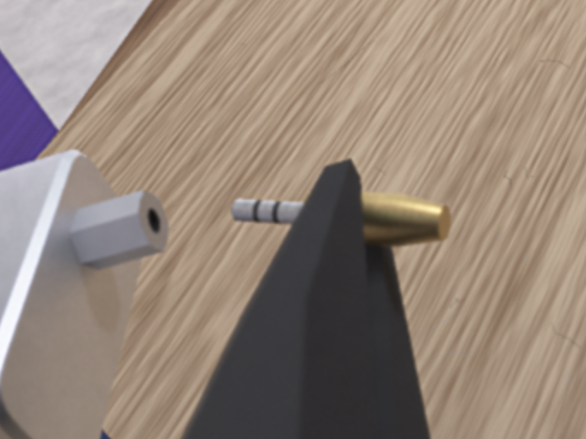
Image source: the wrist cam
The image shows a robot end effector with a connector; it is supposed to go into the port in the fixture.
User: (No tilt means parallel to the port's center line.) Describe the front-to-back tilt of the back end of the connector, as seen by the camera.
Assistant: Leaning toward the camera

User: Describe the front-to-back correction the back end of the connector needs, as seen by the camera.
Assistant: Leaning away from the camera

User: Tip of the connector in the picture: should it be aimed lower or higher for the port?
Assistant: lower

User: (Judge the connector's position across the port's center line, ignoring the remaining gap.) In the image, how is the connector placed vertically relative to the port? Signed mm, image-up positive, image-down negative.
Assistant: -1.9 mm

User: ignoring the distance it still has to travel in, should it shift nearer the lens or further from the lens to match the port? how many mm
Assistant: nearer the lens, 8.9 mm
